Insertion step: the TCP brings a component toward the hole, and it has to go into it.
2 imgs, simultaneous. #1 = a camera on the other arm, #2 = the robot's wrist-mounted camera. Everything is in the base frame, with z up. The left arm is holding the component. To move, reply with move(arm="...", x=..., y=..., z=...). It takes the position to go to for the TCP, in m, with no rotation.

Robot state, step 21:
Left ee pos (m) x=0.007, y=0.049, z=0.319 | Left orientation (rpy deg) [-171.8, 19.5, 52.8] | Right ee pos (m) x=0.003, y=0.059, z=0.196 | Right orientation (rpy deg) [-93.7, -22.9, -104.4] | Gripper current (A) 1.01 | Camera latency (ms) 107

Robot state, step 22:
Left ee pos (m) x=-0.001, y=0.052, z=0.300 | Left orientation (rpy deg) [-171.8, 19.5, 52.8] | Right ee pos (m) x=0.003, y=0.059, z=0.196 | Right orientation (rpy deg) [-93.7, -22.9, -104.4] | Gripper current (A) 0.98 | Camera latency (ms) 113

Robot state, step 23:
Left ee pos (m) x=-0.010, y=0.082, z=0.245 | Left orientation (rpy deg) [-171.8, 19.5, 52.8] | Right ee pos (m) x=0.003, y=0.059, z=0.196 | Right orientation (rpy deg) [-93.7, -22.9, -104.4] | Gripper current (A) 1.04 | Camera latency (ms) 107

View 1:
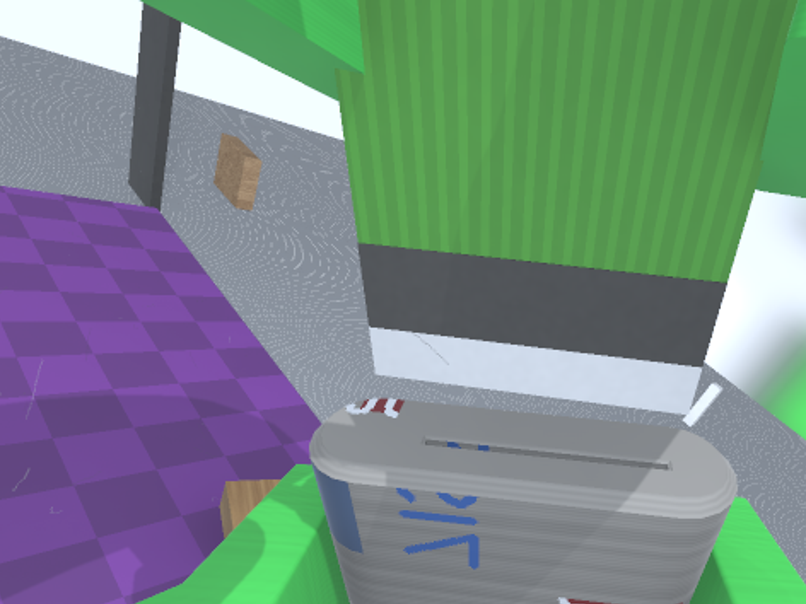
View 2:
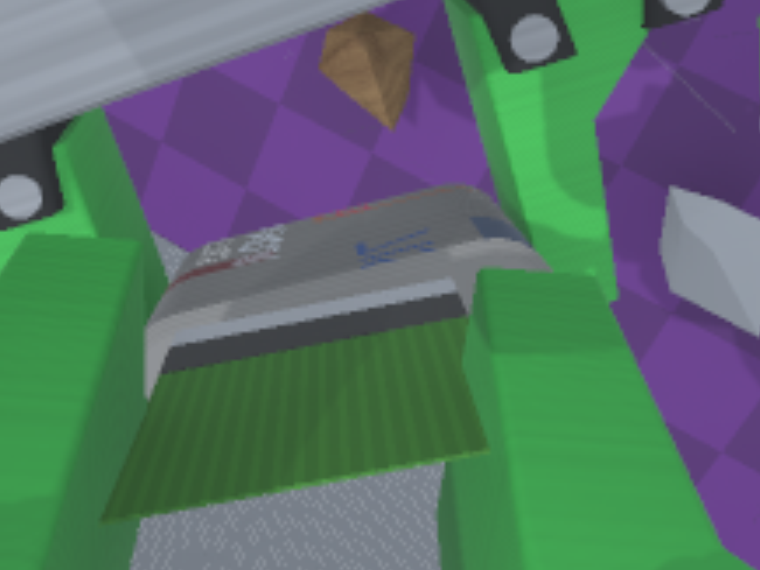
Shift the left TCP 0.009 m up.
move(arm="left", x=-0.010, y=0.082, z=0.254)

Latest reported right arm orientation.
[-93.7, -22.9, -104.4]
